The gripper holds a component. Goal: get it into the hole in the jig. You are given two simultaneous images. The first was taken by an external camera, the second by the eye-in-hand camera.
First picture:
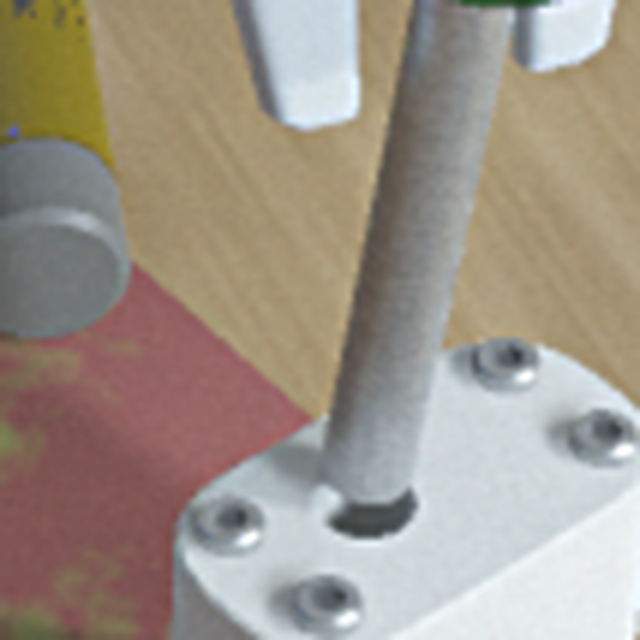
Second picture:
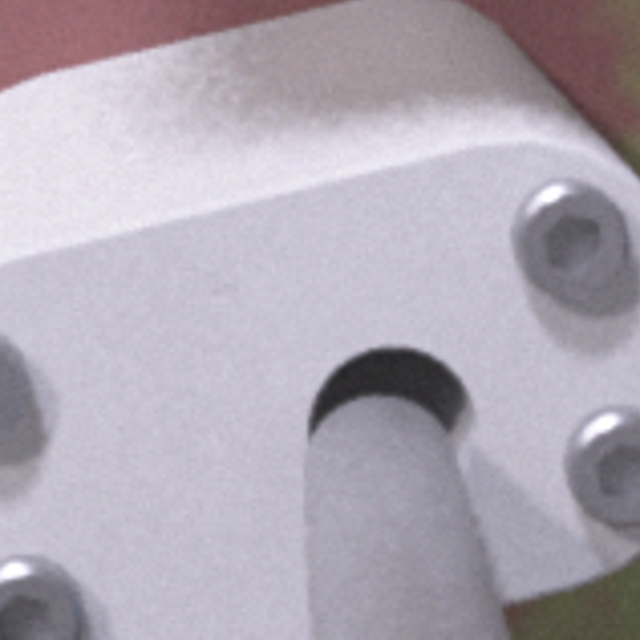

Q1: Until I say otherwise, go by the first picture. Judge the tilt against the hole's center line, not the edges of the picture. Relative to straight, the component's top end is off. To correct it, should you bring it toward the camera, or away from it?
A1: away

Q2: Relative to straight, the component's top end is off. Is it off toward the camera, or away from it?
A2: toward

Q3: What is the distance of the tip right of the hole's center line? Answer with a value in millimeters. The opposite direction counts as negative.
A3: -0.1

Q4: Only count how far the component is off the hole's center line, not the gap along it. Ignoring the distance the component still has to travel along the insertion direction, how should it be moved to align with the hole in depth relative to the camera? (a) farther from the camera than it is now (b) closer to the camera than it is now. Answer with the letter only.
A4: b

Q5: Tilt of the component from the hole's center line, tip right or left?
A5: Left

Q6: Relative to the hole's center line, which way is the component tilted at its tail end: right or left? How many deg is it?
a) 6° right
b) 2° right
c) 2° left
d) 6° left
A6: a

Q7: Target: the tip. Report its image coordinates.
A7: x=365, y=470

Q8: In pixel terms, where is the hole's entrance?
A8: x=365, y=502

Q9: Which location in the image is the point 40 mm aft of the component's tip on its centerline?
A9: x=447, y=81

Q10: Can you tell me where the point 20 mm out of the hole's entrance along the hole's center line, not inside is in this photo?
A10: x=377, y=305

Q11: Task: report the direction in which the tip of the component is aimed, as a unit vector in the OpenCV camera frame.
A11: [-0.17, 0.77, 0.61]

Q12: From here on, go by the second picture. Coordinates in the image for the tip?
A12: x=380, y=475

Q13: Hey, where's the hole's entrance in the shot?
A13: x=392, y=430

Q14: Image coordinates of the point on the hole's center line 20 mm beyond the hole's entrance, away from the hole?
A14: x=449, y=599

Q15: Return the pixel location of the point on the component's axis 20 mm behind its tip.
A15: x=403, y=610

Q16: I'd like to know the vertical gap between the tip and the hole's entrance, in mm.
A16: 1.9 mm

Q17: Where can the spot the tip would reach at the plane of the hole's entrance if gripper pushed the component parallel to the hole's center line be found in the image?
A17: x=376, y=460

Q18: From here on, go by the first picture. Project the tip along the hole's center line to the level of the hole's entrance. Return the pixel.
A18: x=364, y=488

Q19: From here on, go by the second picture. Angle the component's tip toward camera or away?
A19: toward

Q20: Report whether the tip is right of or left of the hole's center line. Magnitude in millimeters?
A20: Left, 1.1 mm
